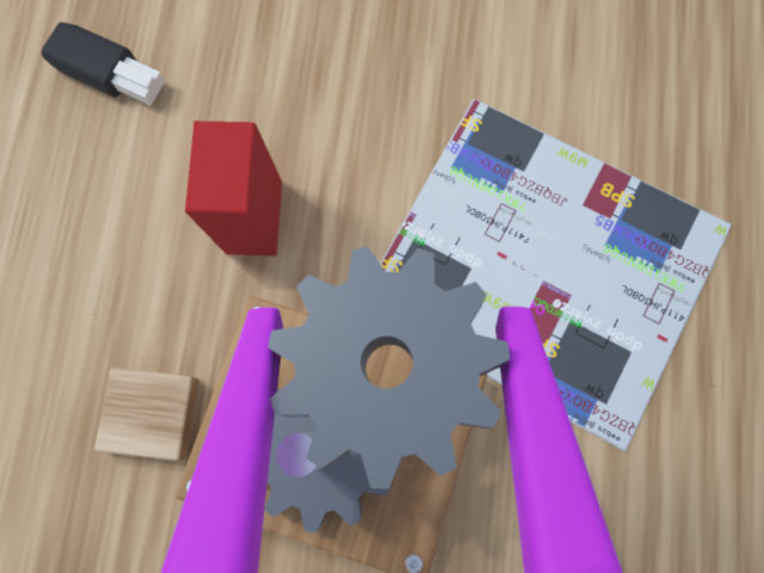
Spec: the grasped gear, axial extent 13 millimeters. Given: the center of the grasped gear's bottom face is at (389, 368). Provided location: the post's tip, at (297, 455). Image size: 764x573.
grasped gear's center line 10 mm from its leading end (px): (387, 363)
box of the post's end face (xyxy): [276, 433, 319, 477]
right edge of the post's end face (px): (319, 455)
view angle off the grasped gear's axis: 6°
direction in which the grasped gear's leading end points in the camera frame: [0.06, 0.21, 0.98]

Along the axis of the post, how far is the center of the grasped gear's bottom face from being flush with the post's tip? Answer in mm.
Unclear when looking along the axis: probably 4 to 21 mm. A look from the side would settle it.
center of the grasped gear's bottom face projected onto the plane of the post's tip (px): (390, 374)
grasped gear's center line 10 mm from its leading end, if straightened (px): (389, 364)
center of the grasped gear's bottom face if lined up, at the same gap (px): (287, 457)

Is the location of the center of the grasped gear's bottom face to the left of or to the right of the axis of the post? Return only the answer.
right

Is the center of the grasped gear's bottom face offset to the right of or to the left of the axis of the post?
right

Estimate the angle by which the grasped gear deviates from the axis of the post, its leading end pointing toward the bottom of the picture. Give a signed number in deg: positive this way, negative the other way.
1

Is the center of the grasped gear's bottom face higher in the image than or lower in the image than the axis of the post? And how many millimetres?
18.8 mm higher

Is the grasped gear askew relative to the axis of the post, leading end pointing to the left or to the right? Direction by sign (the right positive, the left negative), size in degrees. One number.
2

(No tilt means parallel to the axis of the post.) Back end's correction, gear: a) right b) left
a
